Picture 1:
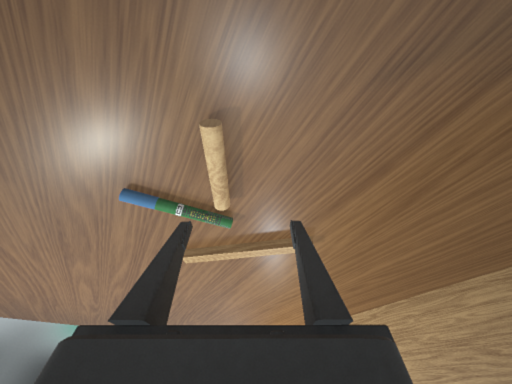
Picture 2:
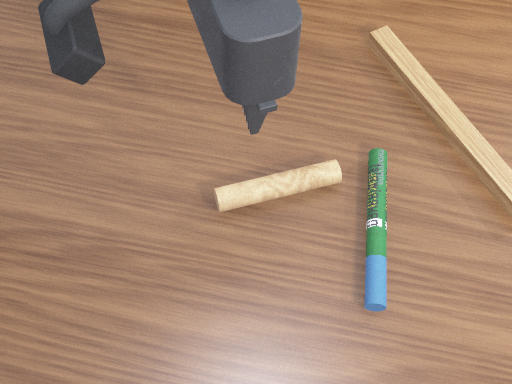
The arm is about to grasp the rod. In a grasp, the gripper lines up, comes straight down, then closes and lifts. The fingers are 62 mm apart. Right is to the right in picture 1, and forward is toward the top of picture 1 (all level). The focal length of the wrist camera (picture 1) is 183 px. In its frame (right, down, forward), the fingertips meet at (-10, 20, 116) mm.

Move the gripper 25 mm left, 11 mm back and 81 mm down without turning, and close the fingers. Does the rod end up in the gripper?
No.

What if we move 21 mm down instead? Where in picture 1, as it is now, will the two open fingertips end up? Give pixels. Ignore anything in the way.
(199, 199) and (285, 199)

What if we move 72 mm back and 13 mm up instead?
(207, 289) and (281, 289)

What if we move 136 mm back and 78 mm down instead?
(228, 239) and (270, 238)

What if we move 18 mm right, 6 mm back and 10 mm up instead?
(219, 243) and (320, 242)
